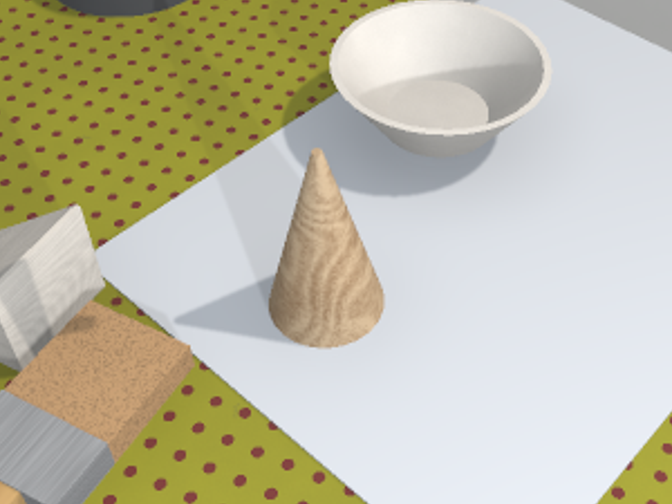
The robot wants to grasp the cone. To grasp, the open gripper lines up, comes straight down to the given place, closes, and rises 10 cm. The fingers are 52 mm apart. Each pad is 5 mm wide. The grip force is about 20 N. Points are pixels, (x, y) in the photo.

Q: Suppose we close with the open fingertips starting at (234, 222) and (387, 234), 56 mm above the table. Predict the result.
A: The fingers miss it, and close on air.
